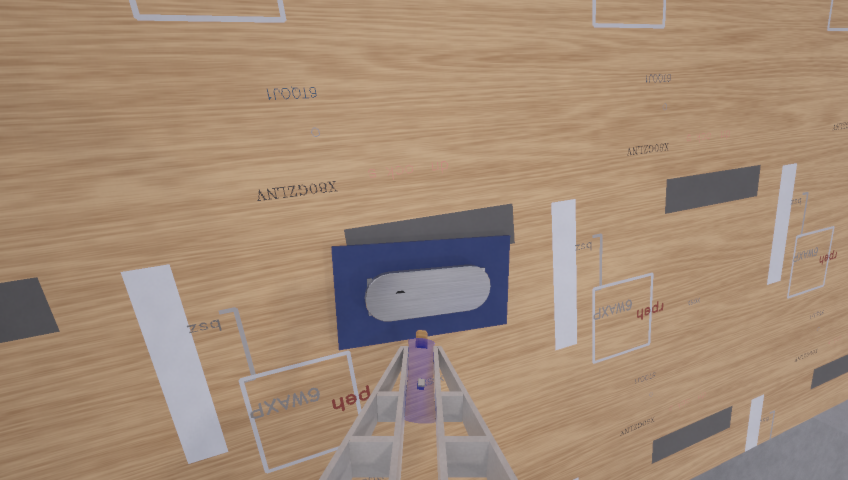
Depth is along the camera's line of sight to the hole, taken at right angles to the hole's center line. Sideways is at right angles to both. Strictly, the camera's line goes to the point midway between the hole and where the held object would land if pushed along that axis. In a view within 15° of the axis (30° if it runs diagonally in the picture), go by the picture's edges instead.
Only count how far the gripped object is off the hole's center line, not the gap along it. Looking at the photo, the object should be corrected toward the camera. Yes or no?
Yes
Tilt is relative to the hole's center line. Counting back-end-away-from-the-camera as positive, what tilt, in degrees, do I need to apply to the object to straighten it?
-12 degrees
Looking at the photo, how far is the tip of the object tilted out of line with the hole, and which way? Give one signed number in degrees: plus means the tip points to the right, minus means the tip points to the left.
23°
